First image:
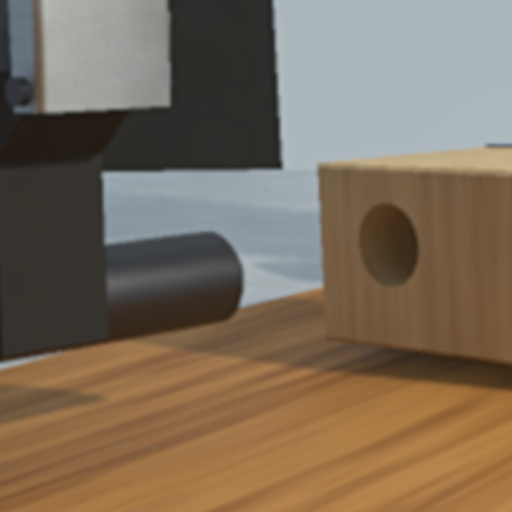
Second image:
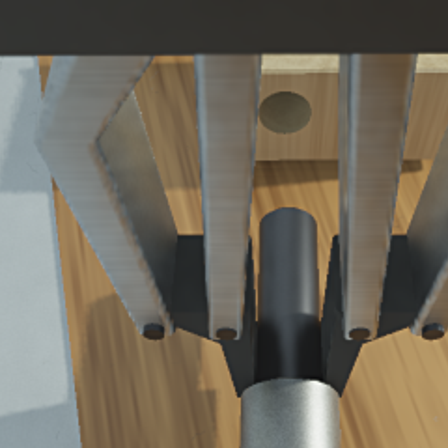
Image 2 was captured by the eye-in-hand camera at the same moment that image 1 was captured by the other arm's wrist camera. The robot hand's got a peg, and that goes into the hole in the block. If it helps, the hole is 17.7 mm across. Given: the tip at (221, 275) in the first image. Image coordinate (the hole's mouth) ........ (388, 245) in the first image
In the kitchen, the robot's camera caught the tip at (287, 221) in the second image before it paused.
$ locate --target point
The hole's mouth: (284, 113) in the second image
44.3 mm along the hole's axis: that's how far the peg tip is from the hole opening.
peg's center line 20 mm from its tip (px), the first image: (132, 289)
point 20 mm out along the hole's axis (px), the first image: (316, 256)
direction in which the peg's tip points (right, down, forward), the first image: [0.63, -0.14, 0.77]
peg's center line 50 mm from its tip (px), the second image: (289, 372)
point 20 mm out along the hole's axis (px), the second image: (285, 158)
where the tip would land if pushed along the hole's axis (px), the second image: (286, 115)
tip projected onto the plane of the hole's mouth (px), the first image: (390, 249)
